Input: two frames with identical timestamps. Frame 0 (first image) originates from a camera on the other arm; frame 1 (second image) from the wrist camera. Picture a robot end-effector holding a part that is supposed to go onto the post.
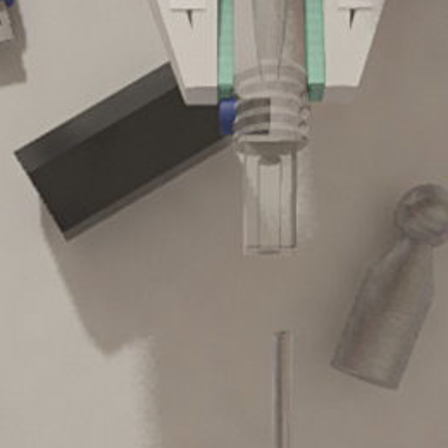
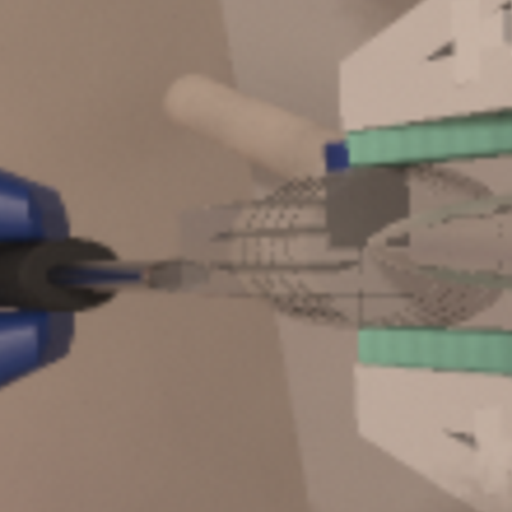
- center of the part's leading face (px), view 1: [269, 252]
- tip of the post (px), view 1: [282, 331]
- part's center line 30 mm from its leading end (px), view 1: [269, 38]
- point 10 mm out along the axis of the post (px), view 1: [282, 262]
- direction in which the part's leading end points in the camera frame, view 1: [0.00, 1.00, 0.06]
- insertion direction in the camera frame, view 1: [0.00, 1.00, 0.03]
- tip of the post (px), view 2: [178, 275]
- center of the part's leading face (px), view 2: [243, 251]
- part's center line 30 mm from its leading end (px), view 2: [462, 244]
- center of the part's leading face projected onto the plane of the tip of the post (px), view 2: [181, 253]
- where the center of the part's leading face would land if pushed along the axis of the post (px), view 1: [268, 331]
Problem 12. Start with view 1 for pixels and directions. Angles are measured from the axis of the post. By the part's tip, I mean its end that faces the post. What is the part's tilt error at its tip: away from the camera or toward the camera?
The tip is off by 2° away from the camera.
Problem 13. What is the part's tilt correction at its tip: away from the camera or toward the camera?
The tip needs 2° toward the camera.
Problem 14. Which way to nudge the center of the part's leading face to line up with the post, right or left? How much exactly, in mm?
right, 2.0 mm
